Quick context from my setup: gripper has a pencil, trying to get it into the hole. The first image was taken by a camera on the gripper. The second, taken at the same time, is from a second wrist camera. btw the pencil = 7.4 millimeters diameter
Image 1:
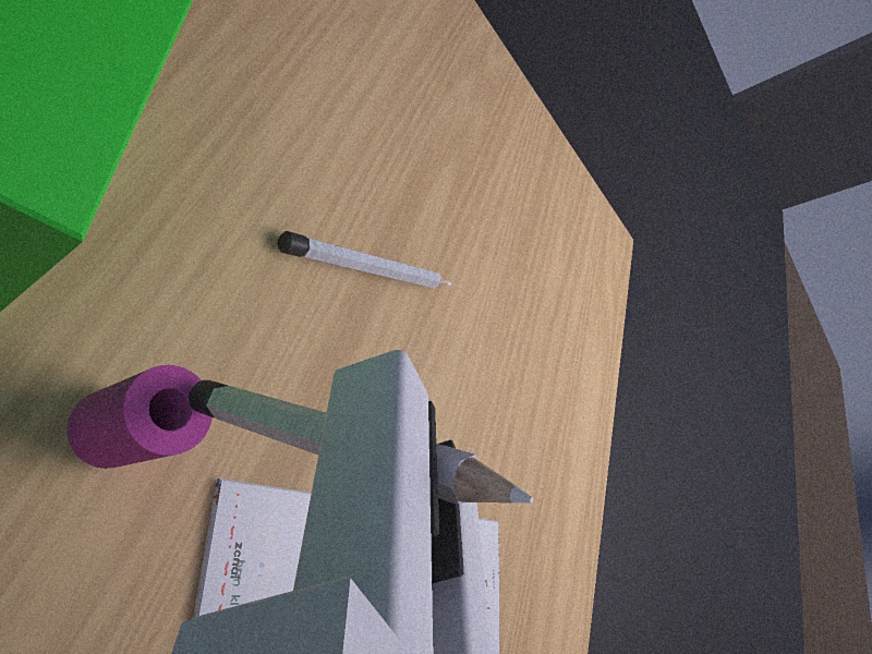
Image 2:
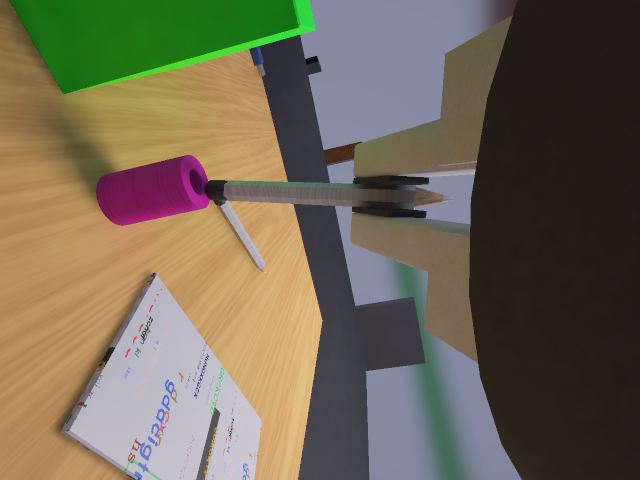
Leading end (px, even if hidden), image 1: (202, 395)
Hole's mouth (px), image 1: (170, 409)
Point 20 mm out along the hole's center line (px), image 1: (219, 393)
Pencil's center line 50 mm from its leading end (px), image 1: (352, 443)
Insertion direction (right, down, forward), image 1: [-0.74, 0.23, 0.63]
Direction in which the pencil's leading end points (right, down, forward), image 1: [-0.75, -0.09, 0.65]
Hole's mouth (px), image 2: (196, 182)
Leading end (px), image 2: (209, 189)
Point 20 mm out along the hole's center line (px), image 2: (249, 169)
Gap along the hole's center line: 0.001 m
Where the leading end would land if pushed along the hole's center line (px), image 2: (207, 190)
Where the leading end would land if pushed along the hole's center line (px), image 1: (200, 396)
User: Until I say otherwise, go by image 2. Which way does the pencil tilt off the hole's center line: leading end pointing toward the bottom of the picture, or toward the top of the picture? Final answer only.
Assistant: Up
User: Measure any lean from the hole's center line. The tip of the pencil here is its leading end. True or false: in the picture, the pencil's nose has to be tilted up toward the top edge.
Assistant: False
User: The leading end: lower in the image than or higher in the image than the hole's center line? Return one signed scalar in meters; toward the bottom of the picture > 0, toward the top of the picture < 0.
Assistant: 0.004
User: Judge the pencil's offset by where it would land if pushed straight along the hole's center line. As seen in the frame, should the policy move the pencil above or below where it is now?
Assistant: Above
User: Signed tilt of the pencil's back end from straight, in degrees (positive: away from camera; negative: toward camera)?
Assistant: -14°
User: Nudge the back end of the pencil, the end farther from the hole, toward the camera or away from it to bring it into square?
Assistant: Away from it
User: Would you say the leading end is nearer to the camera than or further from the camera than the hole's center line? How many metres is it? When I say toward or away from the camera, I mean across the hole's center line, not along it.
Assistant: Further, 0.006 m
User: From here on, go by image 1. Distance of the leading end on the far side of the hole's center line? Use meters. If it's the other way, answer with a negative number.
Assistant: 0.007
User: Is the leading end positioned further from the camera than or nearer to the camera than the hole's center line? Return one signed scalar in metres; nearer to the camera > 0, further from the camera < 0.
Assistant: -0.007
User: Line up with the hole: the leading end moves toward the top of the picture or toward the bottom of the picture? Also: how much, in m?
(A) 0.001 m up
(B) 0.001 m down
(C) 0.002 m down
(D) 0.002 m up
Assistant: B
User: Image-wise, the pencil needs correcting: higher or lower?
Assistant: Lower
